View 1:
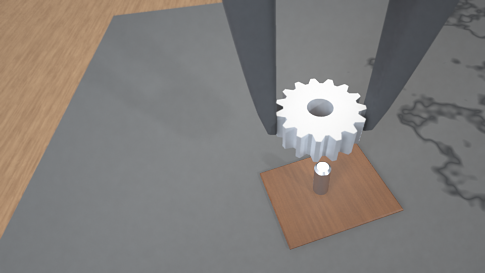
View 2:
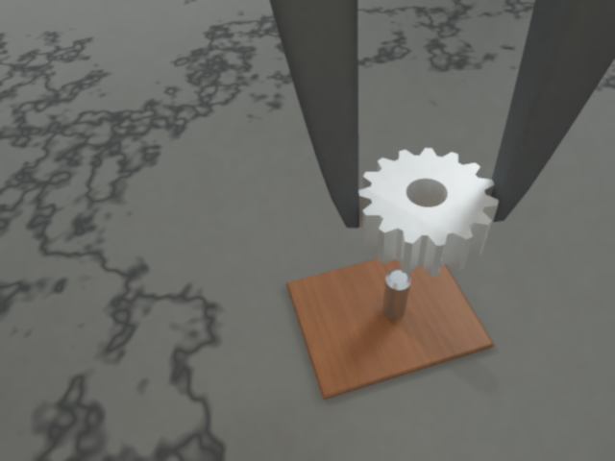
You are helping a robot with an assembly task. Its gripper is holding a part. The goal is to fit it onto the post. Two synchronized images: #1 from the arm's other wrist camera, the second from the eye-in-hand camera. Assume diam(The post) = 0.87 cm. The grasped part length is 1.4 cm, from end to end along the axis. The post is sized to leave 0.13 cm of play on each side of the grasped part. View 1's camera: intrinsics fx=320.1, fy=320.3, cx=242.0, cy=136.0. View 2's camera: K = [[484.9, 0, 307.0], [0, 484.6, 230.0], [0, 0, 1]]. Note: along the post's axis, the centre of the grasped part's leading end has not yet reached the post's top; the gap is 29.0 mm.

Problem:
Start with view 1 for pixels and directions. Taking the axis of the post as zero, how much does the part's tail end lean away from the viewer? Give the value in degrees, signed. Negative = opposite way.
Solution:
1
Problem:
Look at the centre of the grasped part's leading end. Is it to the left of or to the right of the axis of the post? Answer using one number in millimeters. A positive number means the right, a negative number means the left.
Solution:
-4
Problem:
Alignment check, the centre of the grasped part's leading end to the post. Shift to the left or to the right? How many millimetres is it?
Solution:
right, 4 mm
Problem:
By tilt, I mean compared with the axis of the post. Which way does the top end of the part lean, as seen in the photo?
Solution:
Right
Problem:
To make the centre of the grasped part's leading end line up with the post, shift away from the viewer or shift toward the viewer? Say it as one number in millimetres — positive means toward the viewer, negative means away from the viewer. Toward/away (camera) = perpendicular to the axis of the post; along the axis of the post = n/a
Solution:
0
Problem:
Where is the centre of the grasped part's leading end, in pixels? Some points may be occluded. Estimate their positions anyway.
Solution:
[317, 128]
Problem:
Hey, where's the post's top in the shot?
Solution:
[322, 166]
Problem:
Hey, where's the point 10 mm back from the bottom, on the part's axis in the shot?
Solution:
[319, 113]
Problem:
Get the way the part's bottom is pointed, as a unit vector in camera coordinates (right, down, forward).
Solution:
[0.09, 0.65, 0.76]
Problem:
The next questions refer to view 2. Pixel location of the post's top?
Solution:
[398, 277]
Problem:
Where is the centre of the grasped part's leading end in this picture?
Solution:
[422, 224]
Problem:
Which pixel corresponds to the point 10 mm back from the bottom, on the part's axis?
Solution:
[425, 201]
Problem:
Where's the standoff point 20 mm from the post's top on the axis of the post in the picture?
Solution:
[404, 240]
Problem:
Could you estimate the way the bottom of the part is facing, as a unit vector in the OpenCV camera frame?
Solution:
[0.09, 0.65, 0.76]
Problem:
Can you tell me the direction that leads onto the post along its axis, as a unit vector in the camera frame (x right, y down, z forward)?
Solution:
[0.05, 0.65, 0.76]
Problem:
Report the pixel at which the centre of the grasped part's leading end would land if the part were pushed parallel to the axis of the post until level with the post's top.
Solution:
[411, 280]
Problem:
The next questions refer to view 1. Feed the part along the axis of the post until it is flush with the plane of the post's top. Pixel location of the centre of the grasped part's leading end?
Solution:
[314, 165]
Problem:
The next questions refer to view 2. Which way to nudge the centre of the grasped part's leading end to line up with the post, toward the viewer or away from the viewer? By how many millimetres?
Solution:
0 mm
